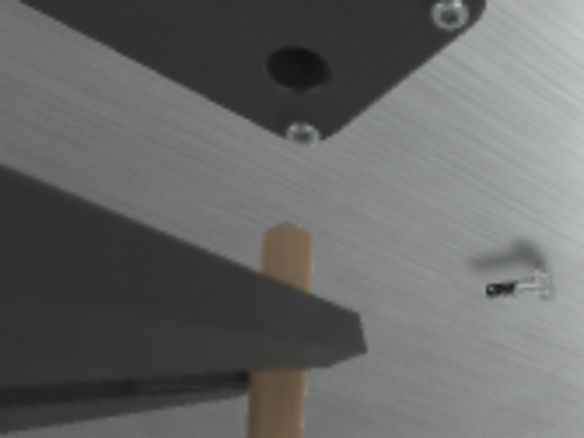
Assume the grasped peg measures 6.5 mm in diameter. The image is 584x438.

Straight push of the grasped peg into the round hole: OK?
Yes. It's lined up and straight, so slide it straight in.
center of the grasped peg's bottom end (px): [288, 232]
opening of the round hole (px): [296, 72]
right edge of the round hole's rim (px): [327, 76]
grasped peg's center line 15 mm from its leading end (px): [281, 334]
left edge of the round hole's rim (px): [266, 68]
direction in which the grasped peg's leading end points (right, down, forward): [-0.05, -0.89, 0.46]
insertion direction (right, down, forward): [-0.05, -0.89, 0.46]
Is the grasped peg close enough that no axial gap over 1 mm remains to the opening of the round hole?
no
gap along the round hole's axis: 26.7 mm
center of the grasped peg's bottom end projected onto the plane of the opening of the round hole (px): [299, 74]
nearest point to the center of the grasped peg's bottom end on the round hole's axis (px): [285, 229]
